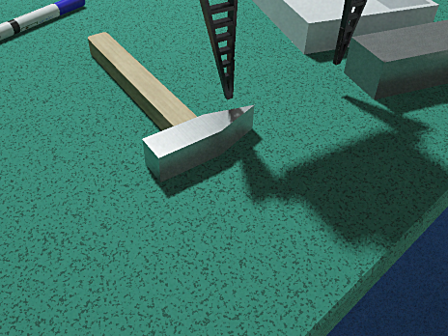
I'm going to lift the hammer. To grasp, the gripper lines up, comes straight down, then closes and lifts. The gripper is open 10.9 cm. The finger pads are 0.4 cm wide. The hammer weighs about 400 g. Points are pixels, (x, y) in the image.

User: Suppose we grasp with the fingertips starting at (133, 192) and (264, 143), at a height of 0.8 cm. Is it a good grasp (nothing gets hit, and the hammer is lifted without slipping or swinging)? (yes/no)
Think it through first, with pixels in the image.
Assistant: Way in: clear.
Between the pads: nothing. They close 0.5 cm to the side of it.
Answer: no
